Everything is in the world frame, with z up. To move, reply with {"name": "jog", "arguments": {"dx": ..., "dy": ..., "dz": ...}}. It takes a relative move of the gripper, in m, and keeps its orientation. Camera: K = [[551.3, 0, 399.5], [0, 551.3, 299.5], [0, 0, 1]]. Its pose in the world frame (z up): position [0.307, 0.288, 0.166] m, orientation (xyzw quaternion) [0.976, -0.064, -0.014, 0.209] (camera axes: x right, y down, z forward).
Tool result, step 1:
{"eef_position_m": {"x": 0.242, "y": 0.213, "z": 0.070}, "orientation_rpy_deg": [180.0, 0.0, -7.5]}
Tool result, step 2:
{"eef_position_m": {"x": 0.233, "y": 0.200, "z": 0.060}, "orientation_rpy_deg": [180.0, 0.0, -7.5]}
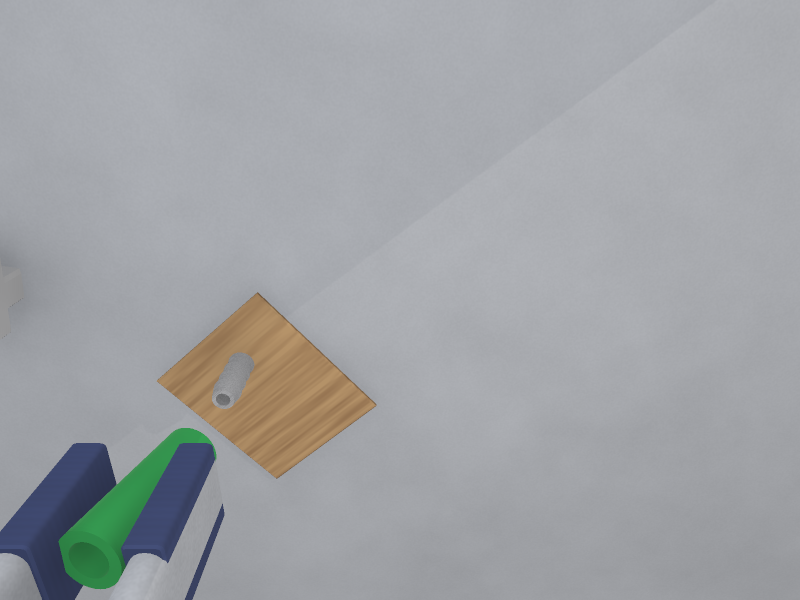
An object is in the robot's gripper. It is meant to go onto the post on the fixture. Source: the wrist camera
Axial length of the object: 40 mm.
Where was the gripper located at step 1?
{"x": 0.242, "y": 0.213, "z": 0.070}
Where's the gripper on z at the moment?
0.060 m
